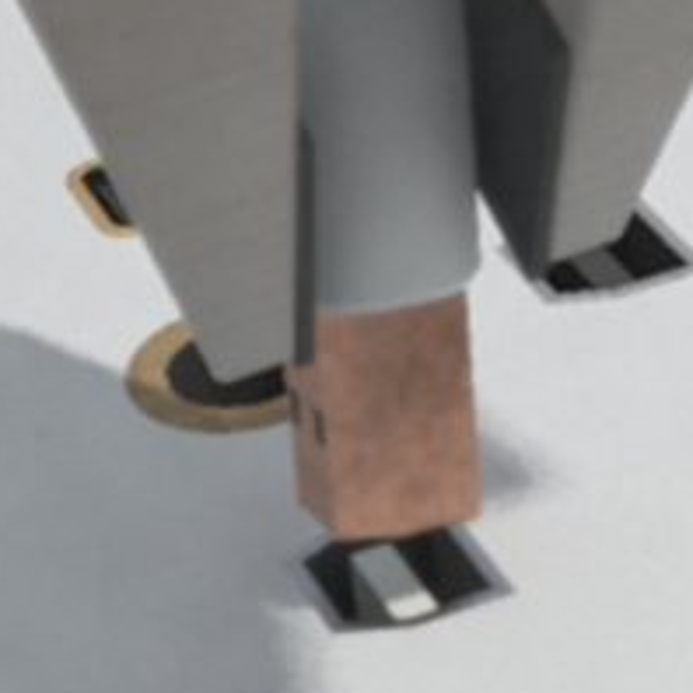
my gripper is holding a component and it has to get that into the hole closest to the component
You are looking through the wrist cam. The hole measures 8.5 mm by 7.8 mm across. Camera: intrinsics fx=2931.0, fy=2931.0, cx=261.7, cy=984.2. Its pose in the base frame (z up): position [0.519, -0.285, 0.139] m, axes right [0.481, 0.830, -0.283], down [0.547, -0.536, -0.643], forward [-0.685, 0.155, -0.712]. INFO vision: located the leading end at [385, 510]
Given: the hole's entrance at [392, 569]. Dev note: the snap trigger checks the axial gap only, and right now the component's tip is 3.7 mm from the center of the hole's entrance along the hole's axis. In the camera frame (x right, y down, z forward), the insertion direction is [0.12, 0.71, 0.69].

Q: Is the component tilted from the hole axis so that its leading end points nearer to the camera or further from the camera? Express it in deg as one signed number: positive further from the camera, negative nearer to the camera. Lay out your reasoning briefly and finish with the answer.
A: If it were straight, the component would be seen about 55° from end-on
It's seen about 69° from end-on
Its rear end leans 69 - 55 = 14° further from the camera, so its leading end points nearer to the camera
Final answer: -14
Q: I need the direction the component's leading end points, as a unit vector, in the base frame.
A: [0.18, -0.30, -0.94]
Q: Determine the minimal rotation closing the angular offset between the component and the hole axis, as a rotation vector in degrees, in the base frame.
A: [8, 11, -2]
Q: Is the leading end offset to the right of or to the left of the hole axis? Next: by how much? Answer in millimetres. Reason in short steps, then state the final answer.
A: Leading end at [385, 510], hole at [392, 569]
Gap along the axis ≈ 3.7 mm
Pushed straight in, it lands at [392, 570]
Its miss has a component of 0.1 px to the left
Scale that way ≈ 19.46 px/mm
Offset = 0.1 / 19.46 = 0.0 mm
Final answer: 0.0 mm
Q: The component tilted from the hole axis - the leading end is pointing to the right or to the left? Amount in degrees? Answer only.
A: left, 2°
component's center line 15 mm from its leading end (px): [360, 216]
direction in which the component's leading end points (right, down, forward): [0.10, 0.86, 0.50]
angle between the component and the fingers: 38°
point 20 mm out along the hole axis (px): [351, 223]
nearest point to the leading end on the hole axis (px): [385, 509]
